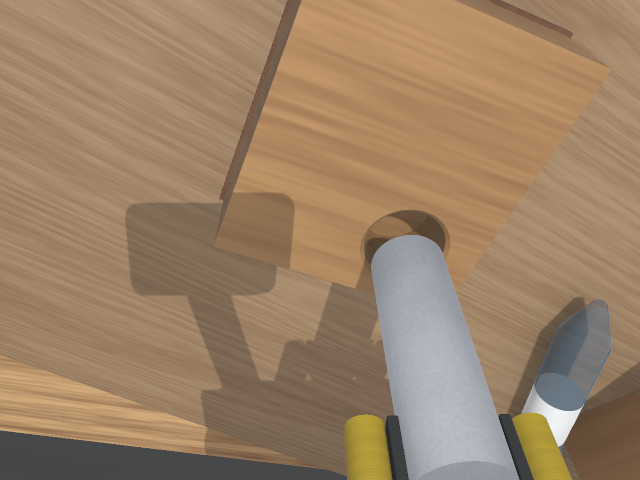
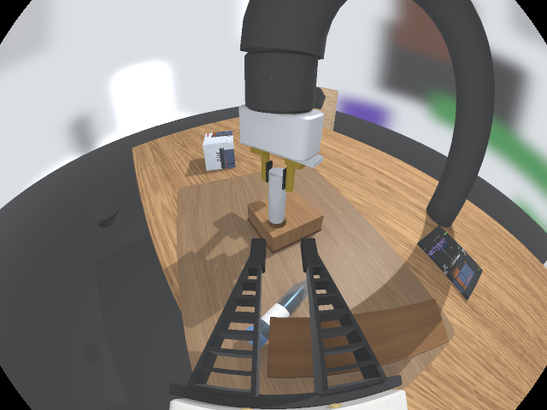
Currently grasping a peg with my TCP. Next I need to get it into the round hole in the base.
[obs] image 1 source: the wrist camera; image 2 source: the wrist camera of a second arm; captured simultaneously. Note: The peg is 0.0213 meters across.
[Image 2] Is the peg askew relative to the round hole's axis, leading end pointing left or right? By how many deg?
0°
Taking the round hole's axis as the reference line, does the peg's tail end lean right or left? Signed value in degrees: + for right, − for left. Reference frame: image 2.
0
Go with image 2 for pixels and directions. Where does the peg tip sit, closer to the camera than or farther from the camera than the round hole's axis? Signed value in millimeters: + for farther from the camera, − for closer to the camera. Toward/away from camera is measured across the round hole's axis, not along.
-1.0
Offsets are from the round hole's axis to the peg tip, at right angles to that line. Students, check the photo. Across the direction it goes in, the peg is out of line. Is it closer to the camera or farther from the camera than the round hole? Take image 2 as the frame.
Closer
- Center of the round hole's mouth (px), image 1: (405, 247)
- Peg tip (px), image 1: (407, 264)
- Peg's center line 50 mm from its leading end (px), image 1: (441, 402)
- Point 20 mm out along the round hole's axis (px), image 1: (416, 290)
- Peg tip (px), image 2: (276, 218)
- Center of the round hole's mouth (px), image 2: (276, 221)
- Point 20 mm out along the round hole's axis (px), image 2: (277, 210)
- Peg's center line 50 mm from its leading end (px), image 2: (277, 187)
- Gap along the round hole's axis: 6.6 mm
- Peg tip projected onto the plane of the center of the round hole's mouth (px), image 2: (276, 221)
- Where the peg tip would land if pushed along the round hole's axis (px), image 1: (404, 251)
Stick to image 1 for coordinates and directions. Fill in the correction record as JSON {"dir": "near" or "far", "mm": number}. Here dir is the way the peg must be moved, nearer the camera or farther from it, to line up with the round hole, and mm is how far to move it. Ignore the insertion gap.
{"dir": "near", "mm": 1.2}
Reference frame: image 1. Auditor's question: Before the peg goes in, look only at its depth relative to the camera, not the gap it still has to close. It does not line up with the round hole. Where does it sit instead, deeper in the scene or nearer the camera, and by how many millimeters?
Deeper in the scene, 1.2 mm
